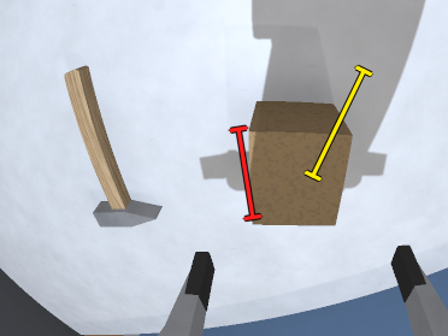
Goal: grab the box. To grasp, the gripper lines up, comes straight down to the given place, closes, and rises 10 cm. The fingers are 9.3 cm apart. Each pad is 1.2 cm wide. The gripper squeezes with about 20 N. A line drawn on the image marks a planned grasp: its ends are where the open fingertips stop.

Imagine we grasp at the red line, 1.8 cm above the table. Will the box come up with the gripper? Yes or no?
No
